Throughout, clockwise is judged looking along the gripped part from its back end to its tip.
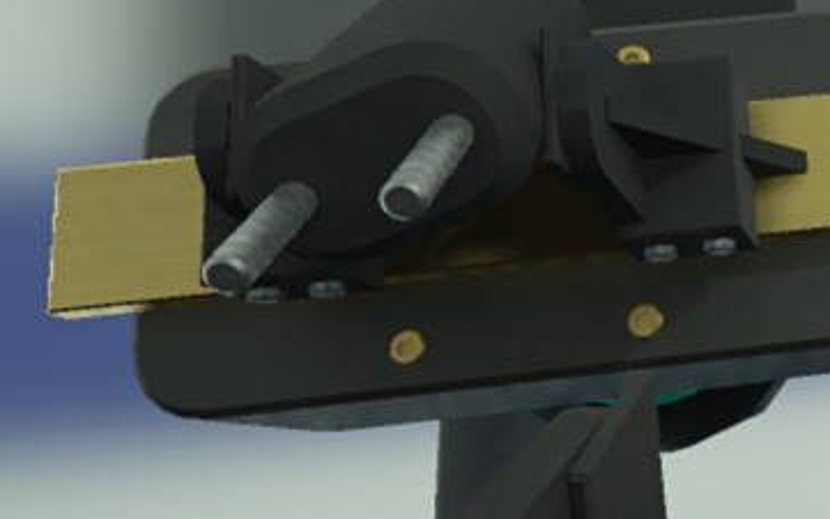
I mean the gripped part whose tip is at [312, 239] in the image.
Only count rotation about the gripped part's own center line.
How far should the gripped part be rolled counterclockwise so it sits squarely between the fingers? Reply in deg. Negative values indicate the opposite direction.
19
